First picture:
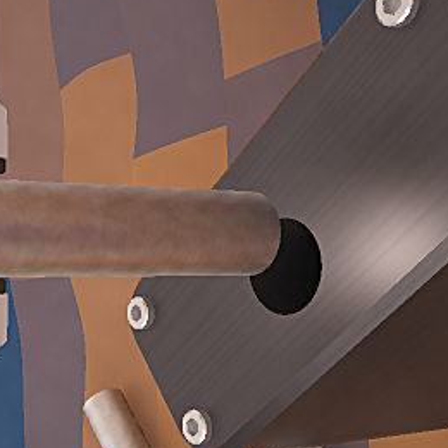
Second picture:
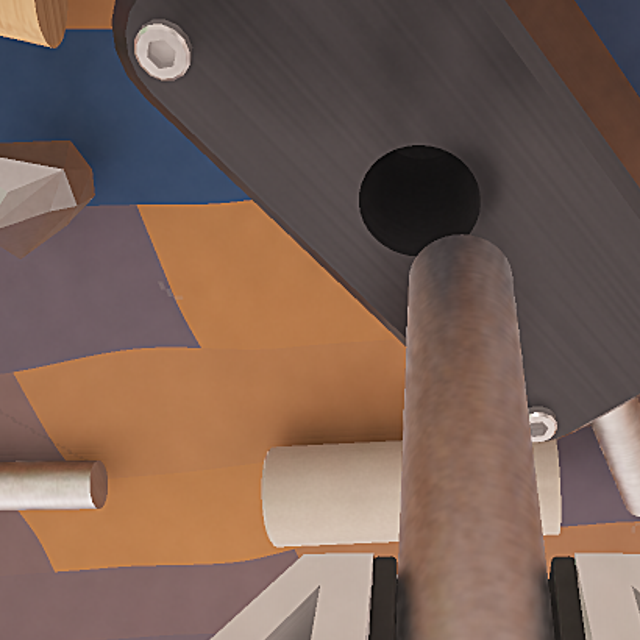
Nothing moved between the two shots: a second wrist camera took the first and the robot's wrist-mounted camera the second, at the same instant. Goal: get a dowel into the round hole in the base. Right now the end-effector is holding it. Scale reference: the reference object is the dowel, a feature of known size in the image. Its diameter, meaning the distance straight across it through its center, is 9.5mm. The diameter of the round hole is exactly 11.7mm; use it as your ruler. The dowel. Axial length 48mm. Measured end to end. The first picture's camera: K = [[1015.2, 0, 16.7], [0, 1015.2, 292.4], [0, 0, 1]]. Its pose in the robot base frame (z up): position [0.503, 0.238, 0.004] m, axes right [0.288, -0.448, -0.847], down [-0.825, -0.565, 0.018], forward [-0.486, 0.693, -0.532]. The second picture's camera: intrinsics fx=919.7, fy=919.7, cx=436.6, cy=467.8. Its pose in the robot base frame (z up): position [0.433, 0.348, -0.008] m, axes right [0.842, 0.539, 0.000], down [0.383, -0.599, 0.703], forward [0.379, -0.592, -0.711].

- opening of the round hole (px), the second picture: (419,203)
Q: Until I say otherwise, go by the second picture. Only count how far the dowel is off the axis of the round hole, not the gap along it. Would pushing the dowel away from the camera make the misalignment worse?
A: Yes
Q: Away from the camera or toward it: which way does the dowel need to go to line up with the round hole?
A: toward
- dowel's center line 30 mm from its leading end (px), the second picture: (469,516)
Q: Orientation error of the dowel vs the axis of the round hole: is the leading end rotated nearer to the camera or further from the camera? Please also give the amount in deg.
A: further, 1.8 degrees
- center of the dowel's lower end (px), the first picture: (250,233)
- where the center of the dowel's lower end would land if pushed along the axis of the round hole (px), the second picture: (458,231)
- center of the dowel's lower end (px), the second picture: (460,281)
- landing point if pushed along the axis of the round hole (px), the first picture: (303,234)
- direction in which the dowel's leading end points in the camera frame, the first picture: [0.86, -0.01, 0.50]
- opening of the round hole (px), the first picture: (283,266)
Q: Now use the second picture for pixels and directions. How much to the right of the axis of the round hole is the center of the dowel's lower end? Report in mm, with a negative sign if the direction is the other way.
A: 3.8
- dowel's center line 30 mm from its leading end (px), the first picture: (22,229)
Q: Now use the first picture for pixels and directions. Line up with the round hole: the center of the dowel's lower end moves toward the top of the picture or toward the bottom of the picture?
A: down
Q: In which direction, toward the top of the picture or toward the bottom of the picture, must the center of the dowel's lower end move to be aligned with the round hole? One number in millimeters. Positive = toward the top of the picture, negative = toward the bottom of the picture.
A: -3.8
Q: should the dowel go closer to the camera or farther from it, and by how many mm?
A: farther from the camera, 3.0 mm
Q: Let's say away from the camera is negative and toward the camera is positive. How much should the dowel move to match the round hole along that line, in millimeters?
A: -3.0 mm
